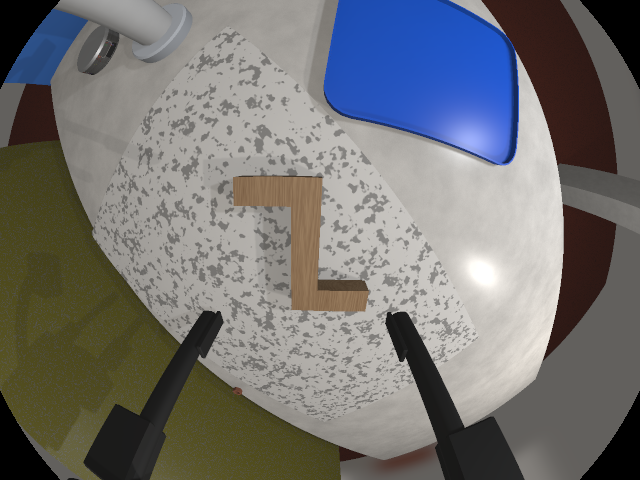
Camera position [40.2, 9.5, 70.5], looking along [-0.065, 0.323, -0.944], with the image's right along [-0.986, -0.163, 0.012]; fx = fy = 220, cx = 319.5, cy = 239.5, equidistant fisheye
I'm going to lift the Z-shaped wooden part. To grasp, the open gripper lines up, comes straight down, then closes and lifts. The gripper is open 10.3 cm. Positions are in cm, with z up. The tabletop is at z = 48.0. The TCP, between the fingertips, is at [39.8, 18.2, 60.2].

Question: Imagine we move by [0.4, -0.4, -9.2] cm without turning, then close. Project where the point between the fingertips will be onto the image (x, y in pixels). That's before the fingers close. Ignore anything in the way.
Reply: [303, 254]

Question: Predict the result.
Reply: The fingers miss it, and close on air.

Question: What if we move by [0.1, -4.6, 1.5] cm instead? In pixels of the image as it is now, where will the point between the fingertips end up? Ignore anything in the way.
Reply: [310, 263]

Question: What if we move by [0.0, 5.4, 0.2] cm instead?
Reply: [293, 374]

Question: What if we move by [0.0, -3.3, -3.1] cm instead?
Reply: [311, 251]

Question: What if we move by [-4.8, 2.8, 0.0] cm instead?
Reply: [365, 356]

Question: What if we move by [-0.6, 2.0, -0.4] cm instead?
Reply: [307, 339]

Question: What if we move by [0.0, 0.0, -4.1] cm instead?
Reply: [305, 286]

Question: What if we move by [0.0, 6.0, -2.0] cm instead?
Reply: [294, 358]

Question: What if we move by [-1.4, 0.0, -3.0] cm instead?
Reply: [323, 296]
